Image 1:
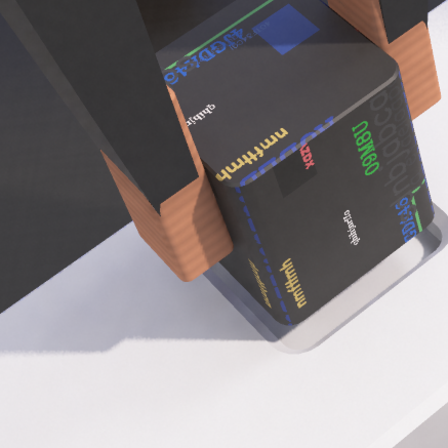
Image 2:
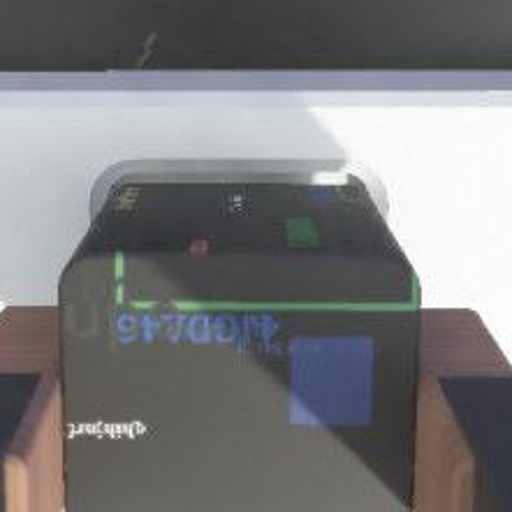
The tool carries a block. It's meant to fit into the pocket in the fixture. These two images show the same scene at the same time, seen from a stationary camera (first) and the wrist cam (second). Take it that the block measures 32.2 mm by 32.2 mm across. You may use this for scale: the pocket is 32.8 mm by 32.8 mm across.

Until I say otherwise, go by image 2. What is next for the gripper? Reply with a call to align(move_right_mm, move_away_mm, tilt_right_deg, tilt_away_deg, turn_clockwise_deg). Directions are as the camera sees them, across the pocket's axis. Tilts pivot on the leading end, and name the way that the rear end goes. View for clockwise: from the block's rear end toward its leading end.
align(0.0, 0.1, 0, 1, 0)
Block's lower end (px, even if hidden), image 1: [309, 218]
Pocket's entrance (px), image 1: [313, 232]
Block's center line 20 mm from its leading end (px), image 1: [282, 142]
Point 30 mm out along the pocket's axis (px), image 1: [276, 119]
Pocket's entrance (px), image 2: [238, 303]
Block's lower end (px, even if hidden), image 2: [238, 312]
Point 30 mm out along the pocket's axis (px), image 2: [238, 393]
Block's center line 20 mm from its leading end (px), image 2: [238, 367]
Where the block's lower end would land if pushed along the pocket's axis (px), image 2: [238, 303]
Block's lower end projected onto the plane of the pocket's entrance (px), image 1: [313, 232]
